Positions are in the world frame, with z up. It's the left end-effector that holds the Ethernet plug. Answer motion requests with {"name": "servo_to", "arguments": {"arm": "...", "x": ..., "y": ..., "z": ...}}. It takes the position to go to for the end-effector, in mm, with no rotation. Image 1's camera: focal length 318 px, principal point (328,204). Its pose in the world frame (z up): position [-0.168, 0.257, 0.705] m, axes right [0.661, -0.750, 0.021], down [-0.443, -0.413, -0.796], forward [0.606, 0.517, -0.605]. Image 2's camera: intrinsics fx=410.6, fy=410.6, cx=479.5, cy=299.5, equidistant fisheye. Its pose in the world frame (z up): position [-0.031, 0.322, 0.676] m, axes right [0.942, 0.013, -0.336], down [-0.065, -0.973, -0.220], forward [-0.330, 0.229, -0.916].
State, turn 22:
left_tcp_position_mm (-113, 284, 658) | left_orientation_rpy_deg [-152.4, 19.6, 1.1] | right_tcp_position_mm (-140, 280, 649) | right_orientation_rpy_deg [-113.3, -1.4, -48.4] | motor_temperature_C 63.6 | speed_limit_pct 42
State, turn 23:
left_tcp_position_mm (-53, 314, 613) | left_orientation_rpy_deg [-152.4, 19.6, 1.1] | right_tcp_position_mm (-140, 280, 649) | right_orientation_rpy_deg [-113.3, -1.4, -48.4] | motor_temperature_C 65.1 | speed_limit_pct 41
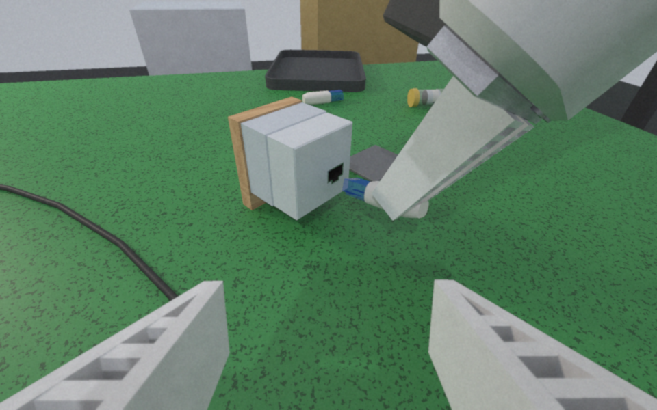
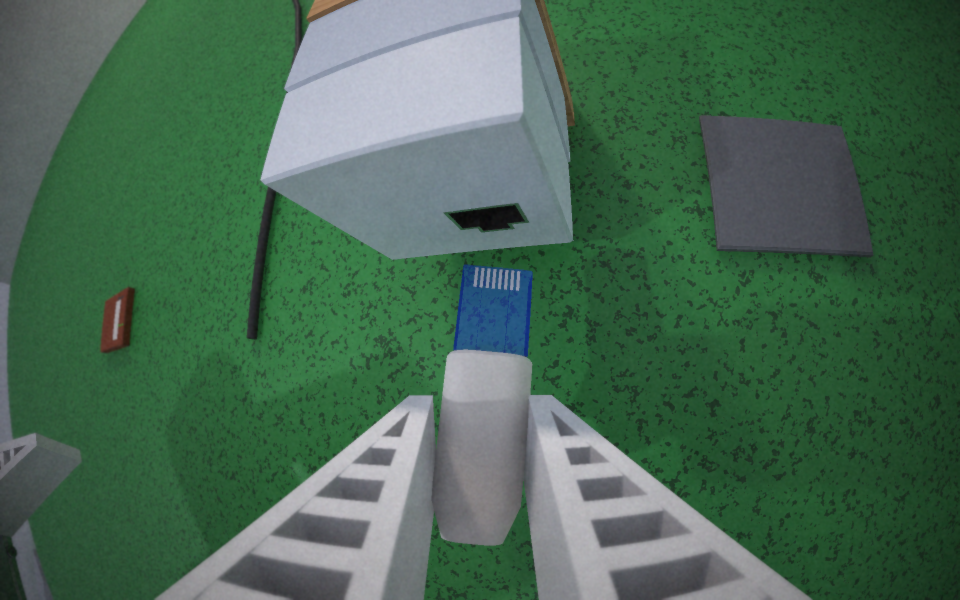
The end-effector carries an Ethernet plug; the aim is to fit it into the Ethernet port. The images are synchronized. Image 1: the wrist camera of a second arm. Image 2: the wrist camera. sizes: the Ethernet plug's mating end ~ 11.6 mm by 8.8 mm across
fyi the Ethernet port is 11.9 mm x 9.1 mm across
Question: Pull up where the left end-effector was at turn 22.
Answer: (-113, 284, 658)
